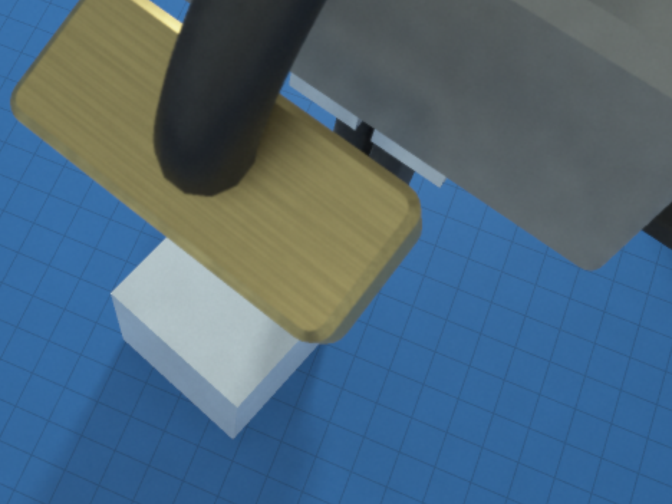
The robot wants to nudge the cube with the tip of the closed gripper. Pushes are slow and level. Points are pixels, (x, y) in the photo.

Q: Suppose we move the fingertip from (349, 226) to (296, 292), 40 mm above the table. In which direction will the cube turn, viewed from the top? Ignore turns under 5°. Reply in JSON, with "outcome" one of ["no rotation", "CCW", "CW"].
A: {"outcome": "CW"}
